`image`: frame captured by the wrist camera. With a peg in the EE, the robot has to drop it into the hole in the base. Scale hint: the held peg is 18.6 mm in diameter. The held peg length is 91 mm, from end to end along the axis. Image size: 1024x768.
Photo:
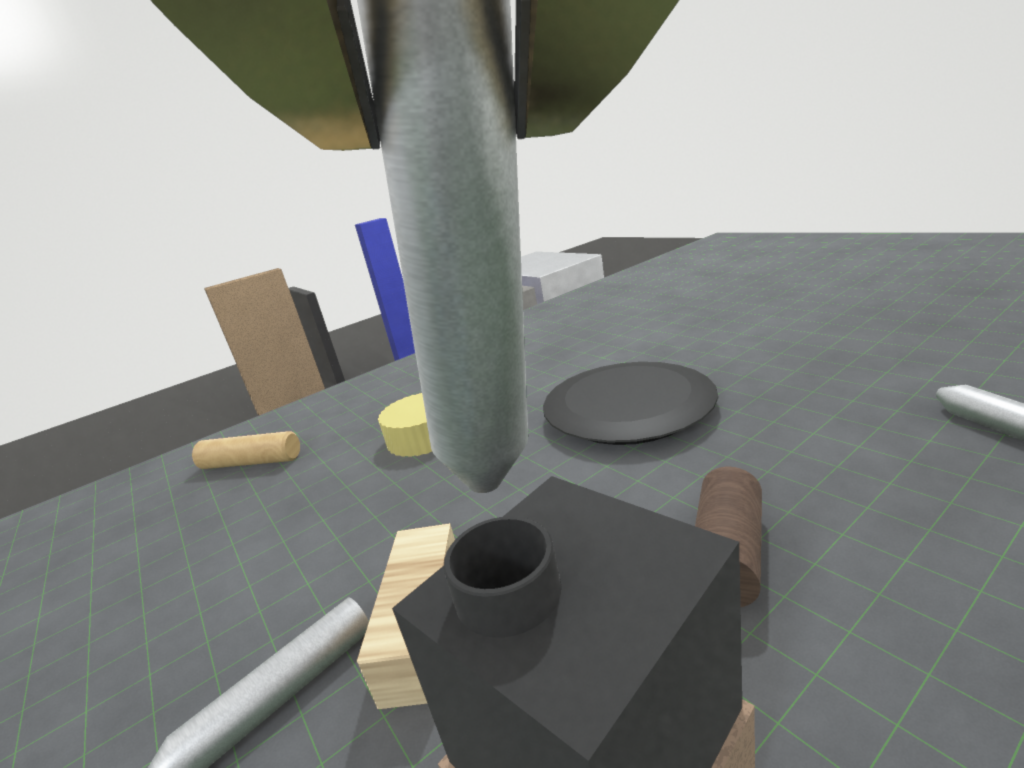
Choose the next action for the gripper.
Tilt the peg's top 6 deg left and 10 deg to the far side, pivoting on its tip. Then push it straight in.
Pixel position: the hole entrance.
(497, 551)
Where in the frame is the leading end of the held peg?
(483, 481)
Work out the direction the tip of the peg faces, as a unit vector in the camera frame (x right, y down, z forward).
[0.05, 0.84, 0.53]
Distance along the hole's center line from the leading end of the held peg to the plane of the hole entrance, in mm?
18.3 mm
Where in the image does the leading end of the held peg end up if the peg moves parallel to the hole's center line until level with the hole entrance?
(501, 551)
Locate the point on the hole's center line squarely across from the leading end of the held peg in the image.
(479, 481)
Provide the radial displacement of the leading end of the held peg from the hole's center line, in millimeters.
0.9
